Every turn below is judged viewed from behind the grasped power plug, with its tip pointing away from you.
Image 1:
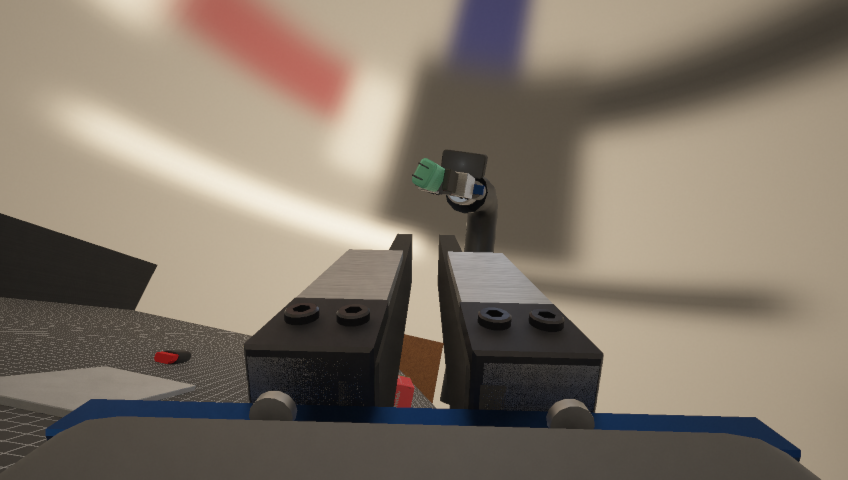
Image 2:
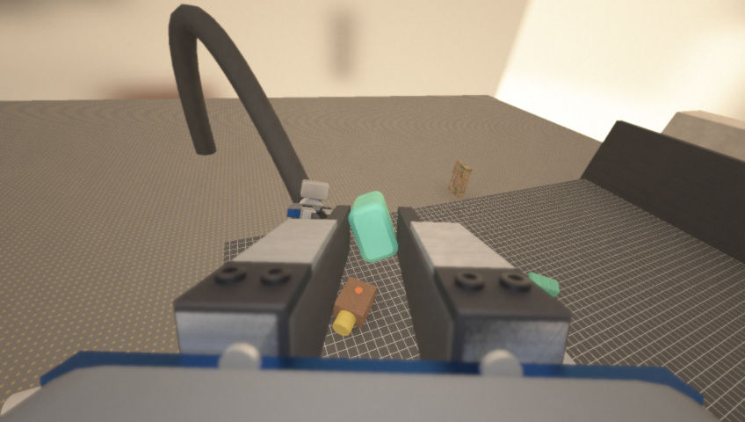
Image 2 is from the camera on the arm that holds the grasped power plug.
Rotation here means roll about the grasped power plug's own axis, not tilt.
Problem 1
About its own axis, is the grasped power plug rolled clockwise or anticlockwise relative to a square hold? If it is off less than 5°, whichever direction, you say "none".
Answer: anticlockwise
